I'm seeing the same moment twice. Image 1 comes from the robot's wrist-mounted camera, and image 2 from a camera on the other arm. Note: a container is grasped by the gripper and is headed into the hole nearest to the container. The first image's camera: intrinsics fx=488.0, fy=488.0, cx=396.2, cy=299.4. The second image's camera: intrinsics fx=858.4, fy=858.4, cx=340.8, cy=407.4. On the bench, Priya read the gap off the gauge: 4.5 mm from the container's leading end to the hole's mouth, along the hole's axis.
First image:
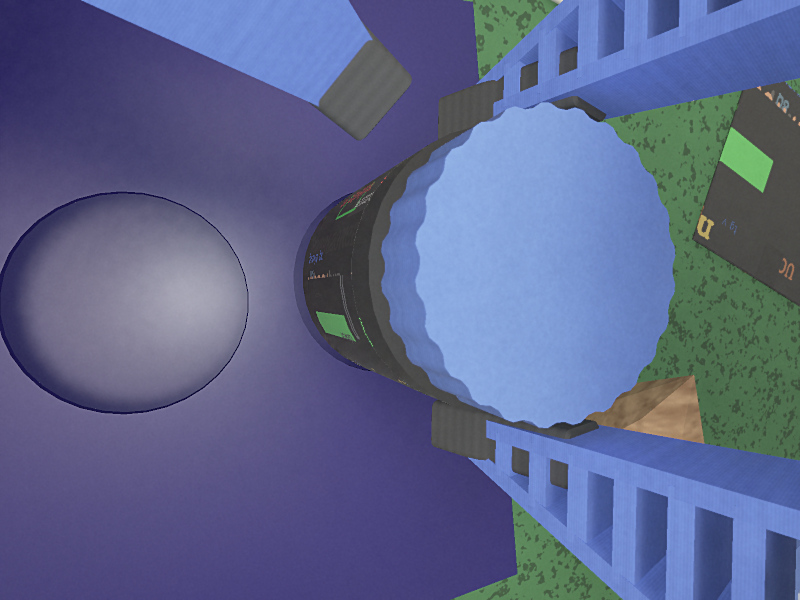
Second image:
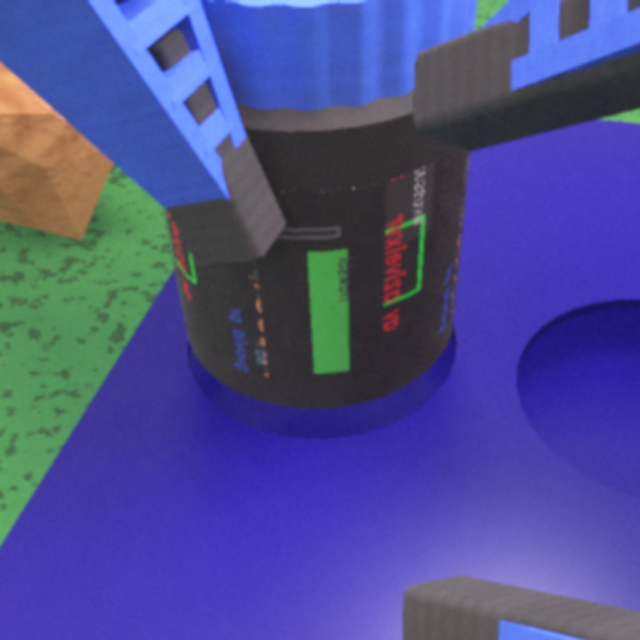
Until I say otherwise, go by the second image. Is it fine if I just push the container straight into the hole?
Yes. It's lined up and straight, so slide it straight in.
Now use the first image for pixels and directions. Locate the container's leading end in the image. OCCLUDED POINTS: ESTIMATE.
[391, 279]
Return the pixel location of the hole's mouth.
[385, 280]
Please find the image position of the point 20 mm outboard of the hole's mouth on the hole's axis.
[416, 278]
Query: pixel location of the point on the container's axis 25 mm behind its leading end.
[434, 275]
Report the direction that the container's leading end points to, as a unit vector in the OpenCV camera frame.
[-0.38, -0.01, 0.92]
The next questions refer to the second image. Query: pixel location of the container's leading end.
[320, 320]
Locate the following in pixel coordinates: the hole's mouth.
[321, 338]
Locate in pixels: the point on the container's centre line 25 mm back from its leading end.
[315, 202]
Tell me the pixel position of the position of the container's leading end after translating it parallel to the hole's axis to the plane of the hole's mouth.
[321, 339]
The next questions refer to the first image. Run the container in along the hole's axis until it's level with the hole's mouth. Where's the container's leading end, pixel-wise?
[385, 279]
